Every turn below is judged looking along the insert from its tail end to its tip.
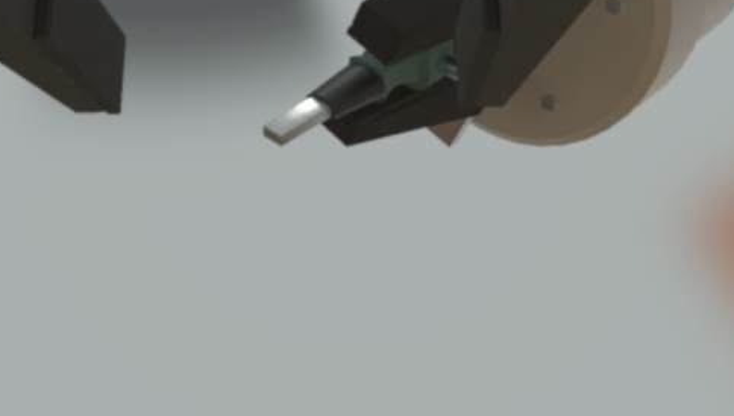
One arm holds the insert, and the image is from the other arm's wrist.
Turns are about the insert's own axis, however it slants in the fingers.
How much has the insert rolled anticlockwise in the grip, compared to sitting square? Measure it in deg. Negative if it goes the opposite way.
-17
